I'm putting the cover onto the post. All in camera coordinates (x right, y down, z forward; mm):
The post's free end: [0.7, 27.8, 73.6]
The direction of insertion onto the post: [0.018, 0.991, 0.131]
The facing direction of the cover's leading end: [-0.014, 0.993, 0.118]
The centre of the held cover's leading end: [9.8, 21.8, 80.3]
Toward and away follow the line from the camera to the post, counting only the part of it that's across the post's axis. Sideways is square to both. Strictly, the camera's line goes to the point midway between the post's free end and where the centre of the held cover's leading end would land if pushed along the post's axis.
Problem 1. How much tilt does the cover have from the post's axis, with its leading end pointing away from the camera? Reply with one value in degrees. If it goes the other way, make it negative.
-0.9
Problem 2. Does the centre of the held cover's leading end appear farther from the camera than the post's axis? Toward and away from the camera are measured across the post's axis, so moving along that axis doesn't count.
Yes
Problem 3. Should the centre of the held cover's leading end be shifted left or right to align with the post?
Left
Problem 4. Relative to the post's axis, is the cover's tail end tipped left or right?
Right
